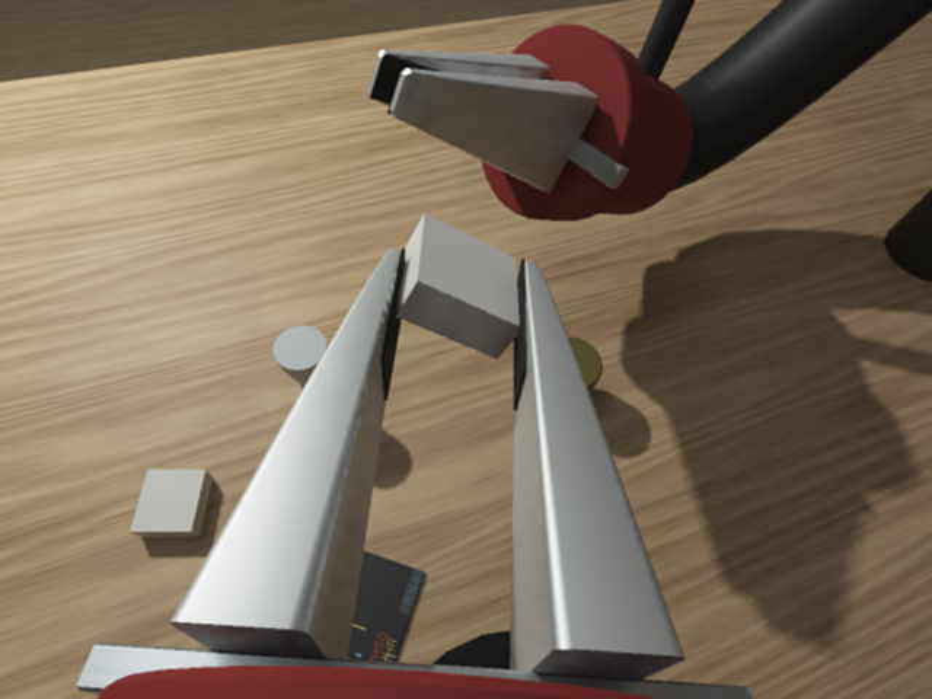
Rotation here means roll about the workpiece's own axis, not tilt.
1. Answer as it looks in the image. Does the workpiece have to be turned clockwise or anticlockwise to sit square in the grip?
Anticlockwise
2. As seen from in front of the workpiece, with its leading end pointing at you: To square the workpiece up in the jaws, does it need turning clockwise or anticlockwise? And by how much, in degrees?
Clockwise, 25°
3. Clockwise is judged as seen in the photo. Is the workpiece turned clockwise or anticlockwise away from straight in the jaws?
Clockwise
